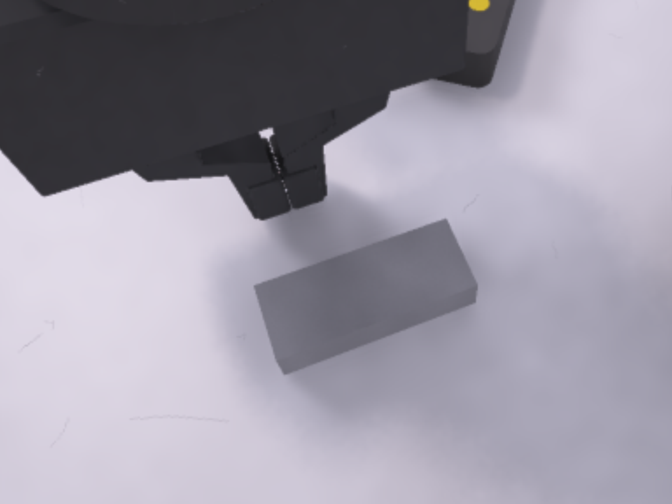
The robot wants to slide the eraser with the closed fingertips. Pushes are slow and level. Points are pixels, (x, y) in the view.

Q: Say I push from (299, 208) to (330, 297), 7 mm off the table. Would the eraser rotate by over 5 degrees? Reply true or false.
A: true

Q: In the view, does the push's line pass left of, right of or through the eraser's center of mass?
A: Left of it

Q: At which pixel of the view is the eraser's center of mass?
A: (367, 294)
